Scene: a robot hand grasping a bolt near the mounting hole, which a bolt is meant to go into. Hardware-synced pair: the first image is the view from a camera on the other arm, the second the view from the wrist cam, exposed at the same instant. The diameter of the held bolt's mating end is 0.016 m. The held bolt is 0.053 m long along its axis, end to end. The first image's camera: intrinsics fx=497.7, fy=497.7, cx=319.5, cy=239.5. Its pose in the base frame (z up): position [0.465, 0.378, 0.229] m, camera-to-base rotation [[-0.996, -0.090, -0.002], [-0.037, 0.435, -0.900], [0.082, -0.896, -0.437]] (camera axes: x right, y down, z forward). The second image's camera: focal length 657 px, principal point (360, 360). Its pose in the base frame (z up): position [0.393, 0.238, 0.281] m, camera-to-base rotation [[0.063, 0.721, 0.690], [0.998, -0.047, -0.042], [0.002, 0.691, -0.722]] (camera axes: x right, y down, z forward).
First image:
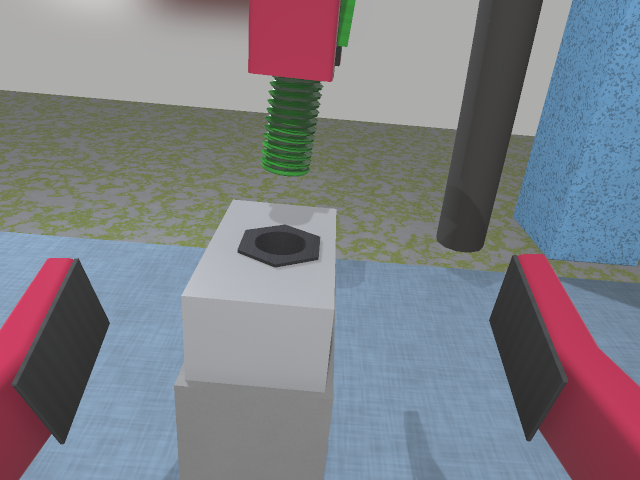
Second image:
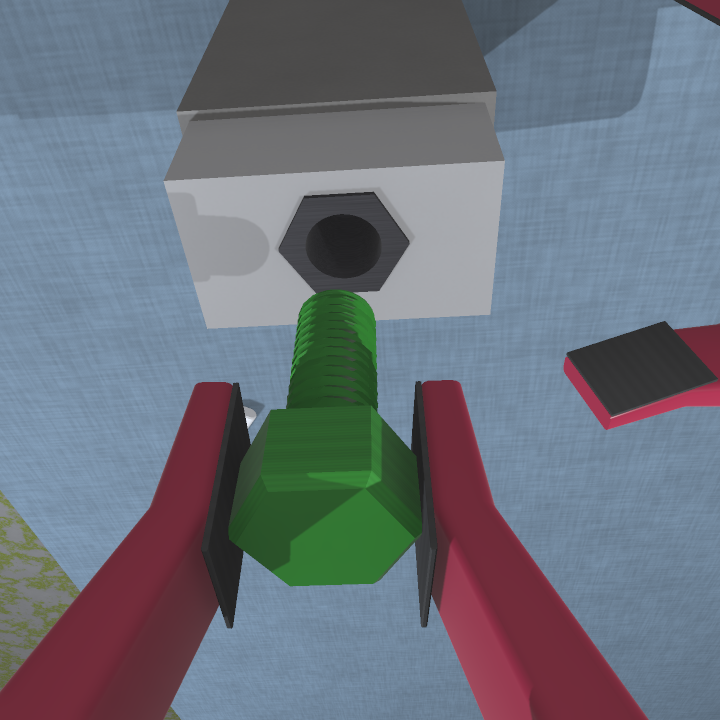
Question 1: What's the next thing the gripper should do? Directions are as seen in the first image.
Tilt the bolt's rear end 5 degrees left, pivoting on its tip. Move the bolt 0.09 cm towards the camera. Then guide it straight in.
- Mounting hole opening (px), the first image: (280, 242)
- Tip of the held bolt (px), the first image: (284, 168)
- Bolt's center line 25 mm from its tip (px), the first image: (296, 87)
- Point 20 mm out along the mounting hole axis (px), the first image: (283, 186)
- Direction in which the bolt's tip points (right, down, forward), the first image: [-0.16, 0.89, 0.43]
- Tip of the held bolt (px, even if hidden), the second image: (336, 320)
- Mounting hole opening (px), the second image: (343, 247)
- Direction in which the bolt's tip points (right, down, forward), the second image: [0.01, -0.63, 0.78]
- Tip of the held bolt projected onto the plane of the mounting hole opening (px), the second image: (339, 247)
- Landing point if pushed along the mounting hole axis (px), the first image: (281, 241)
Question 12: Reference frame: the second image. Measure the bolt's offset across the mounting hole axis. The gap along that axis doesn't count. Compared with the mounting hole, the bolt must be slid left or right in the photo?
Right
